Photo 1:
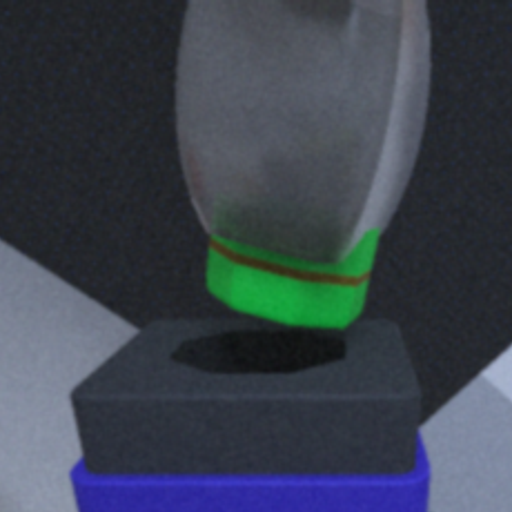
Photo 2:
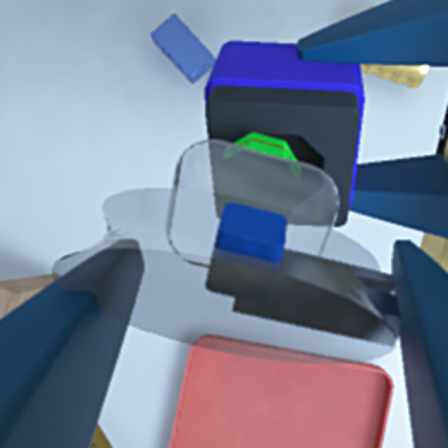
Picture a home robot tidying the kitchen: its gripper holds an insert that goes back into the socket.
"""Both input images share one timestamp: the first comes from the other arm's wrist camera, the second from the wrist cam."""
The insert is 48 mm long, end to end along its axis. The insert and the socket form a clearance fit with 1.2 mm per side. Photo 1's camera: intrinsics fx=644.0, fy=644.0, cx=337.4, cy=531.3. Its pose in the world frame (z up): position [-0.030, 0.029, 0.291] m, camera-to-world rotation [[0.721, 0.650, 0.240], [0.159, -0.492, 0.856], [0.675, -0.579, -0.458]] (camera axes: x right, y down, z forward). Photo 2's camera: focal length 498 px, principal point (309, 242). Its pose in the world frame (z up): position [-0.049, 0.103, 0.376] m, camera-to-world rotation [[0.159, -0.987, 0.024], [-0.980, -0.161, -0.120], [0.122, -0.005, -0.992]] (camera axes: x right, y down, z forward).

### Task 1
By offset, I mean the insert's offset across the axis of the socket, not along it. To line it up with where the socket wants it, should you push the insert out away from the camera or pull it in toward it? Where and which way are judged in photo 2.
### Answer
Push out

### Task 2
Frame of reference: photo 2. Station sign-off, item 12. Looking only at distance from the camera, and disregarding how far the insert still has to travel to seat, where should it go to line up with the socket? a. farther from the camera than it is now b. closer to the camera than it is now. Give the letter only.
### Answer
a

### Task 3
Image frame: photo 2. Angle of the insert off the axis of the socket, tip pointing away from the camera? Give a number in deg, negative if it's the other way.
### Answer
12

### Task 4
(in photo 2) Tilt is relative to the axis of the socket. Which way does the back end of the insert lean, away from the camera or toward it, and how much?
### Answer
Toward the camera, 12 degrees.

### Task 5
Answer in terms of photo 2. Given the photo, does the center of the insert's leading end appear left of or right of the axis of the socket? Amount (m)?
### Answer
left, 0.005 m

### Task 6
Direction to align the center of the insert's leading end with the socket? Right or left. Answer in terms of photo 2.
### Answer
right

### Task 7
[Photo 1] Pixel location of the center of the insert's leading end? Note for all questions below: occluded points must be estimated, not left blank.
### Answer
(284, 304)

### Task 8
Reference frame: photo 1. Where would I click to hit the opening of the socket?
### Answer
(261, 349)

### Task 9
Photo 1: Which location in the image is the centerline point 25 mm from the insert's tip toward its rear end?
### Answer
(329, 31)

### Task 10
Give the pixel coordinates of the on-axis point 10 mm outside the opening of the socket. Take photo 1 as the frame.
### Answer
(255, 250)

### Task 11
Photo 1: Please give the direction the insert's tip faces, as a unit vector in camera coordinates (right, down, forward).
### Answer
[-0.21, 0.84, 0.51]

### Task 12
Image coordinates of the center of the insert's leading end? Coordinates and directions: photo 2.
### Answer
(260, 170)

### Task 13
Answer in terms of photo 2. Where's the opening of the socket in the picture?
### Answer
(282, 171)

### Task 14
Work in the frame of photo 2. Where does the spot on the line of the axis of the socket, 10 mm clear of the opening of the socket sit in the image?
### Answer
(279, 198)

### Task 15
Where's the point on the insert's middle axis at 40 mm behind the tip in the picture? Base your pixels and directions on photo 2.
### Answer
(240, 275)

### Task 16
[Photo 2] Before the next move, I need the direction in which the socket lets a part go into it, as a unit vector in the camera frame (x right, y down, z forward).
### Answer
[0.02, -0.67, 0.74]

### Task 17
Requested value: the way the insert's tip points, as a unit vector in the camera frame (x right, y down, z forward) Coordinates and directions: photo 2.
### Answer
[-0.01, -0.50, 0.86]

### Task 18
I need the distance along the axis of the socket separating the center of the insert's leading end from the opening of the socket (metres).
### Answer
0.004 m

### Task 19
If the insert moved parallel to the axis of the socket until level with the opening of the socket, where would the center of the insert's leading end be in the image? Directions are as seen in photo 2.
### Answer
(261, 160)

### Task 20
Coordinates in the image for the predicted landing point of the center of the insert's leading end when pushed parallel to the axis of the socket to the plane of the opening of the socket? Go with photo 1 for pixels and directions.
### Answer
(286, 339)

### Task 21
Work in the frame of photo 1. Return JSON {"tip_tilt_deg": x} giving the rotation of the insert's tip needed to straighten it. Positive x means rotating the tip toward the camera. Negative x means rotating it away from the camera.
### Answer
{"tip_tilt_deg": 2}
